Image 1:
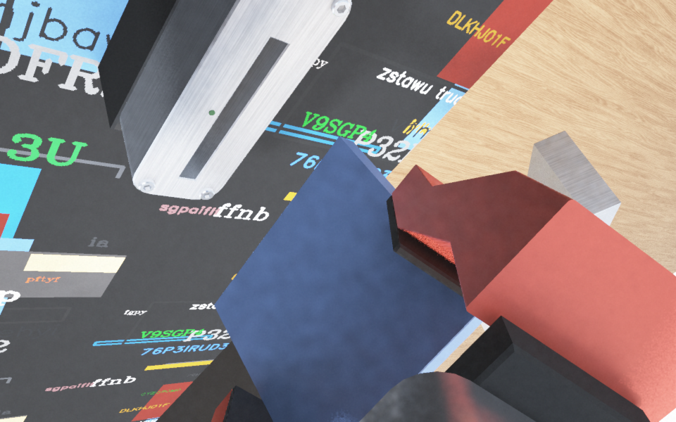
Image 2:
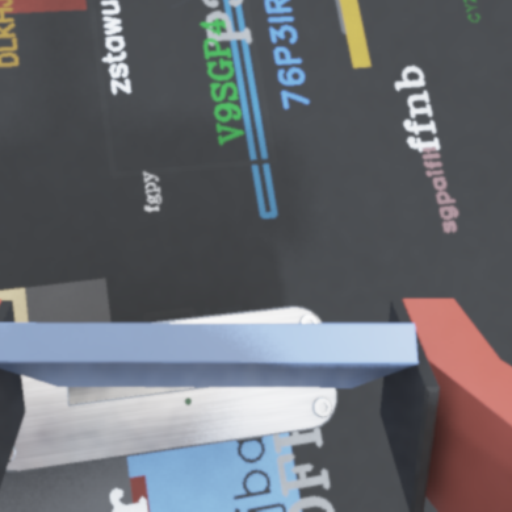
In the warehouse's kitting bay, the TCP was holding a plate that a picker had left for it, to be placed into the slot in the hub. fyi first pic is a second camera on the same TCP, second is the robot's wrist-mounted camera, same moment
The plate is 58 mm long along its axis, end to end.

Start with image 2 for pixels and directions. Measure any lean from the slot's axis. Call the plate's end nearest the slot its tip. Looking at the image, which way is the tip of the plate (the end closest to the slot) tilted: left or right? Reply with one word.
right
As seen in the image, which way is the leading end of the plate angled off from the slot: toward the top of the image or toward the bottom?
bottom
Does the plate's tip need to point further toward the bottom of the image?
No
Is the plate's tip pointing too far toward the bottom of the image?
Yes
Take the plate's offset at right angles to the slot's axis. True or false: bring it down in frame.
False
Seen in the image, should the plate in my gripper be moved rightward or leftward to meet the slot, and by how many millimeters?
Rightward, 4.4 mm
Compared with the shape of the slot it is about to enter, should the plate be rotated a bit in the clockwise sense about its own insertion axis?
No
